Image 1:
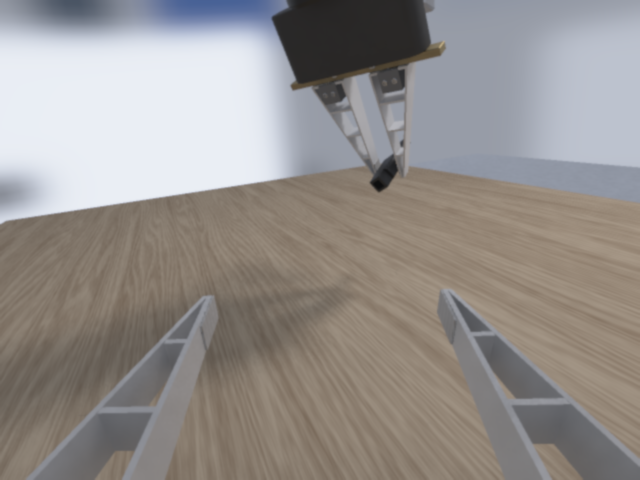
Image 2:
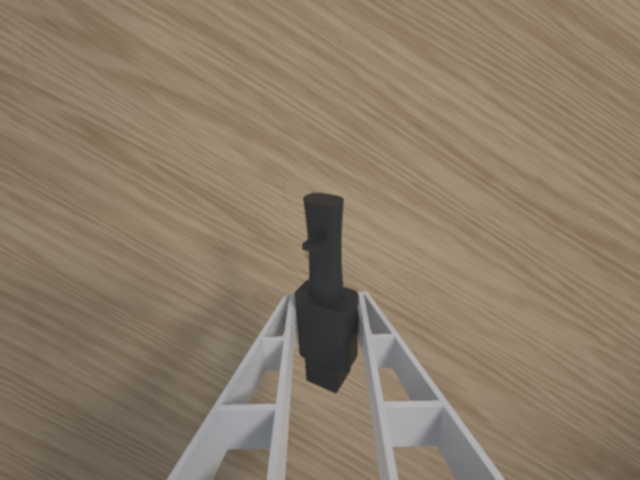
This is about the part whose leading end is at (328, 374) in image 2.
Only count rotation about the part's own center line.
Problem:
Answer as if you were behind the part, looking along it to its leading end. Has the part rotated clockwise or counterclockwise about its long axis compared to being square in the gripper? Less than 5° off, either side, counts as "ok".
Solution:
clockwise
